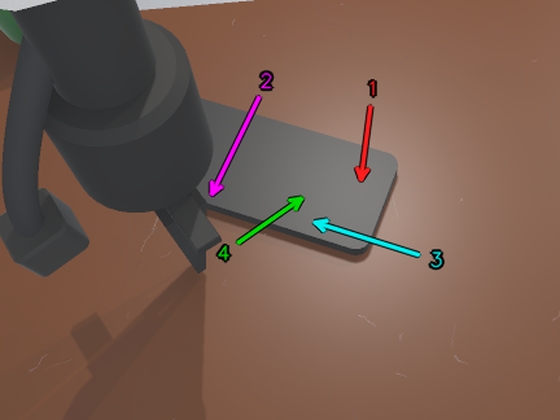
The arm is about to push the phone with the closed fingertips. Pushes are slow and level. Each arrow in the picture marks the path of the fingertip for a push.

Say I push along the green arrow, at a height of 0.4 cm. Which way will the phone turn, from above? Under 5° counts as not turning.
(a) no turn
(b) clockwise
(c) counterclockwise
c
